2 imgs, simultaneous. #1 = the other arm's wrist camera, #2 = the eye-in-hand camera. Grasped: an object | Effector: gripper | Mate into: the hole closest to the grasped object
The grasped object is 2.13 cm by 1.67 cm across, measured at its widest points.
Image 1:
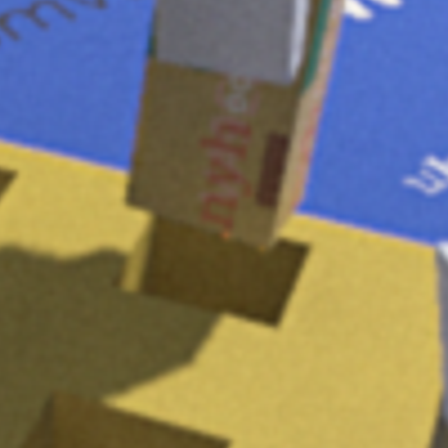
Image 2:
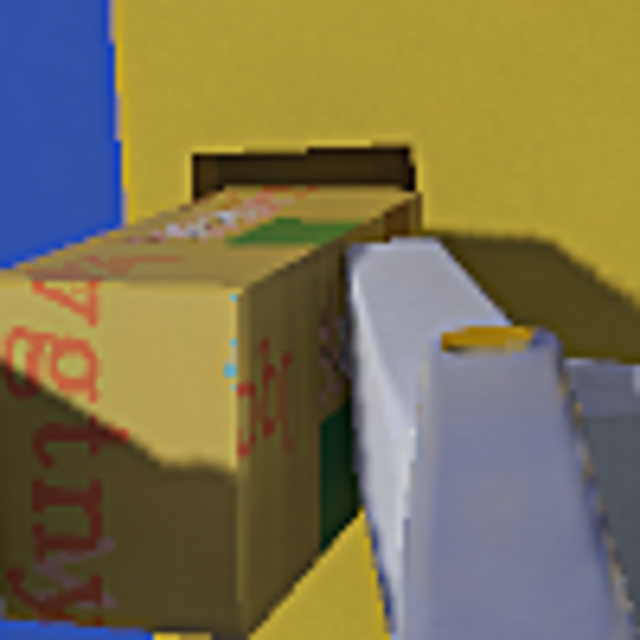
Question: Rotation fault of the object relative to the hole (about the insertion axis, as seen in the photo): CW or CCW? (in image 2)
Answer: CW

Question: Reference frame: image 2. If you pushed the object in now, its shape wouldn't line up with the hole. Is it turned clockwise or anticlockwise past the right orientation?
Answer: It's turned clockwise past it.

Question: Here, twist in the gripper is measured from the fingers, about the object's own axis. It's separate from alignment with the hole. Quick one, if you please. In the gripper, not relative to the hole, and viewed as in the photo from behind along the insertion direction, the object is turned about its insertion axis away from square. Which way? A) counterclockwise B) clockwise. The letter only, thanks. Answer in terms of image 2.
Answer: B

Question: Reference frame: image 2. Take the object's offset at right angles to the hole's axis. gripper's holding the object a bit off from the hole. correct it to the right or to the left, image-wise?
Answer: to the left

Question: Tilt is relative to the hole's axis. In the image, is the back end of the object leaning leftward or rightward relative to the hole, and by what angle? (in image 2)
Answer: Leftward, 10°

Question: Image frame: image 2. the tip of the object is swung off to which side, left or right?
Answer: right

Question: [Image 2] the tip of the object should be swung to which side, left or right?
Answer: left
